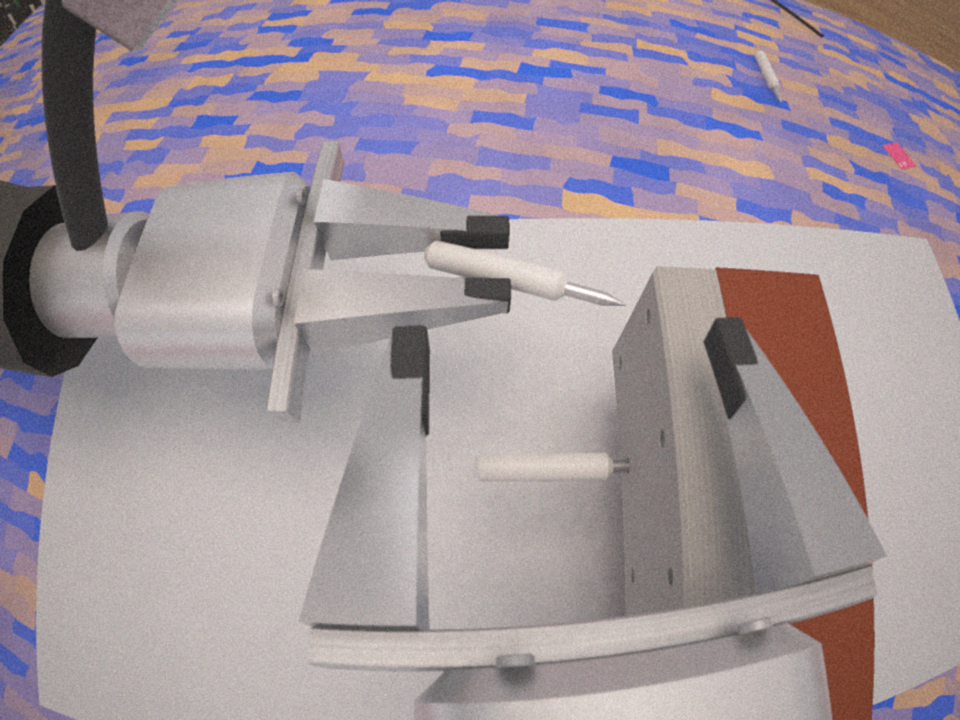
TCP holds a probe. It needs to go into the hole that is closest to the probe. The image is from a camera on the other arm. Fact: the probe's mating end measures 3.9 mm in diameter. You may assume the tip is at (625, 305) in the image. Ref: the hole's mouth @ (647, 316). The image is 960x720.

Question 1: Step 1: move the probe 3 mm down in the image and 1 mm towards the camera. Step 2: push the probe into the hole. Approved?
Not yet. Tilt the probe's rear end 15° down in the image and 16° towards the camera, pivoting on its tip. Then make that move, and guide it straight in.
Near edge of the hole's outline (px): (650, 316)
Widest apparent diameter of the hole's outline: 16 px
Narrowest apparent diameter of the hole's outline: 5 px
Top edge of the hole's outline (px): (647, 308)
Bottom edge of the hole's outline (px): (647, 324)
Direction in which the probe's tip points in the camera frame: [0.92, 0.28, -0.26]
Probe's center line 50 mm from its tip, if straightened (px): (436, 303)
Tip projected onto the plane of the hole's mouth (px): (646, 305)
